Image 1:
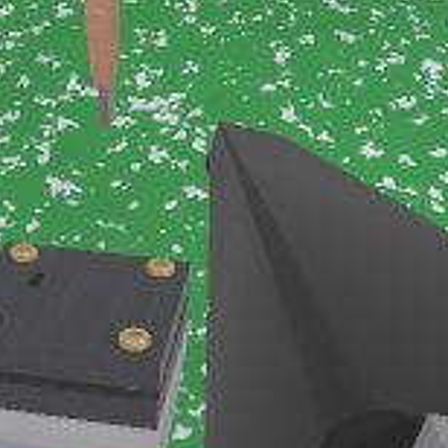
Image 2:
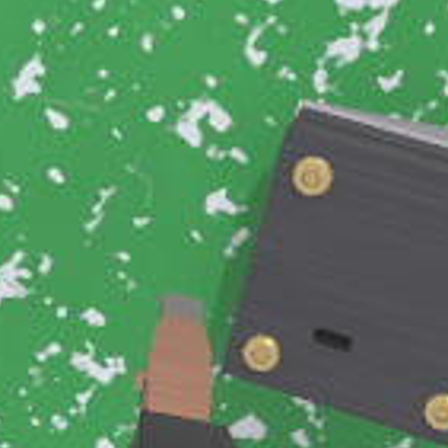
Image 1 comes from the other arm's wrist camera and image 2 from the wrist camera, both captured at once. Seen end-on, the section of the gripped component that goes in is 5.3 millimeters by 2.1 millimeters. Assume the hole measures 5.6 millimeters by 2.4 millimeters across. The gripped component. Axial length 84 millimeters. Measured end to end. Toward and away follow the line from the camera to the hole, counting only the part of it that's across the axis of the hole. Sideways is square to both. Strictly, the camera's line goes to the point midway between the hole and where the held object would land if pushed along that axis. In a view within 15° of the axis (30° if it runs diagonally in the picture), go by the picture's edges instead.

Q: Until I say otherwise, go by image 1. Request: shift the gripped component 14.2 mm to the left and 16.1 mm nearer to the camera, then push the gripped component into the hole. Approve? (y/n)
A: No. Tilt the gripped component's back end 4.2 degrees to the right and 12.8 degrees further from the camera, pivoting on its tip. Then make that move, and slide it straight in.
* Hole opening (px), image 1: (35, 279)
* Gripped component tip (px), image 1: (108, 119)
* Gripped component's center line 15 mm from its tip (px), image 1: (104, 53)
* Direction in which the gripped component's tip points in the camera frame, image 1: [0.03, 0.72, 0.69]
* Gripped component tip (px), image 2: (181, 302)
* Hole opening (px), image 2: (332, 340)
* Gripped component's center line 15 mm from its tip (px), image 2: (178, 353)
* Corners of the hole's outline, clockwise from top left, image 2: (316, 327), (352, 338), (348, 353), (312, 341)
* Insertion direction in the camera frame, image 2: [0.30, -0.39, 0.87]
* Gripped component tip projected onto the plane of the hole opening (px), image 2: (227, 241)
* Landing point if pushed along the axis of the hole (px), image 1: (105, 243)
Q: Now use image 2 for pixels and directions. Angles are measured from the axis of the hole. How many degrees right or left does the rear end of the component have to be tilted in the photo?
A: 13.3° left.
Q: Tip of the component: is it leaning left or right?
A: Left.
